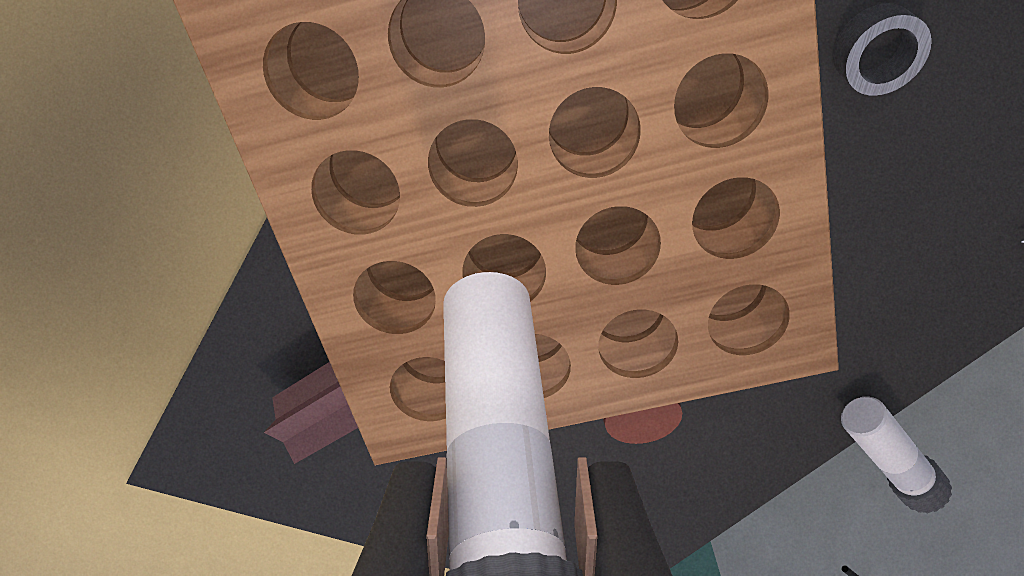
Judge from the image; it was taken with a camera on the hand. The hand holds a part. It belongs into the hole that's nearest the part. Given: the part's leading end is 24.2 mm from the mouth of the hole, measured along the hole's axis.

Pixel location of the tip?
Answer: x=486, y=299
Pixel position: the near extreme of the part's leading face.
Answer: x=488, y=272
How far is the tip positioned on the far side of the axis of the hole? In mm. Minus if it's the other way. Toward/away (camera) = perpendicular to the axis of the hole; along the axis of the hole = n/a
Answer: -5.0
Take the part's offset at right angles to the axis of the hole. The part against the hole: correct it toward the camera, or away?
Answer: away
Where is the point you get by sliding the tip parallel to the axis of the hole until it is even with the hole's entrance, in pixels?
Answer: x=489, y=253
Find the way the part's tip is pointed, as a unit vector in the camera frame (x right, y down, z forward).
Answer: [-0.08, -0.71, 0.70]
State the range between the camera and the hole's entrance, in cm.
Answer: 17.3 cm
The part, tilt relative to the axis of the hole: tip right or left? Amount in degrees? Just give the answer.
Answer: Left, 6°
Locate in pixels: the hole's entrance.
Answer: x=504, y=272
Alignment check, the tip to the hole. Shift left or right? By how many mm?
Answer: Right, 3.7 mm
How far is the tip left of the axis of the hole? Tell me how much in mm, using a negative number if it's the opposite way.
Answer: +3.7
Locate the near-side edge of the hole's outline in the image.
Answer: x=506, y=234
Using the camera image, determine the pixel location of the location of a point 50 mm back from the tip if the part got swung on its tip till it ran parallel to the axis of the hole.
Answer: x=475, y=457
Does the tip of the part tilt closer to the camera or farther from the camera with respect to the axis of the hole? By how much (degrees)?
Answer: Closer, 19°
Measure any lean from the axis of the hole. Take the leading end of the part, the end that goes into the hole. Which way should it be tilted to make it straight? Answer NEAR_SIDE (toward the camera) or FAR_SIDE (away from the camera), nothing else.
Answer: FAR_SIDE
